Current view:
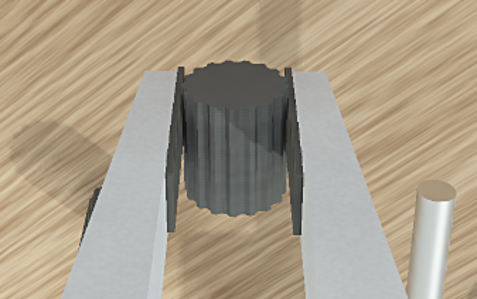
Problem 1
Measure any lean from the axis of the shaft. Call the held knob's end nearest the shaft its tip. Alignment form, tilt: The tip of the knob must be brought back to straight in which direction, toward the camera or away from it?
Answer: The tip must be brought back 2° away from the camera.
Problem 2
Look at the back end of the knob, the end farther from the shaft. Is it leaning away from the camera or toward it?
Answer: Away
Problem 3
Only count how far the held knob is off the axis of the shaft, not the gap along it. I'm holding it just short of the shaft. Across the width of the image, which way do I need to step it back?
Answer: To the right.
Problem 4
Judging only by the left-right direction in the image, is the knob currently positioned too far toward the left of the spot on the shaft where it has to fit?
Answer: Yes
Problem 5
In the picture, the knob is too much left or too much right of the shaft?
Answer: Too much left
